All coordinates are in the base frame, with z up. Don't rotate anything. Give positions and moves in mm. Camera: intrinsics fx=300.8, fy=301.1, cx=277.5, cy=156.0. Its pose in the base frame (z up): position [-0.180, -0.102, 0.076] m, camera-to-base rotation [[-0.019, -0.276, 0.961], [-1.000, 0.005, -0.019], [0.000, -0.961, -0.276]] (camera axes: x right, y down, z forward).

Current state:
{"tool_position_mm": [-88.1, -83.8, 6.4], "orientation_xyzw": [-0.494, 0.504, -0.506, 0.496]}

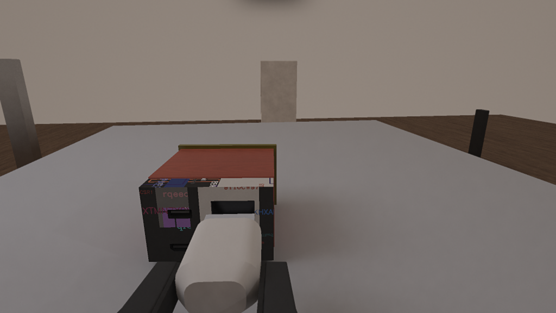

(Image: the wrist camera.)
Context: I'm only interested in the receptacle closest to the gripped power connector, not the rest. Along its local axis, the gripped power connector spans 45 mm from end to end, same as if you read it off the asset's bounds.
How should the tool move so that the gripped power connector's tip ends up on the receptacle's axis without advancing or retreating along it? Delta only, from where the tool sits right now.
[0.0, 2.2, -5.0]

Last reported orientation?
[-0.494, 0.504, -0.506, 0.496]
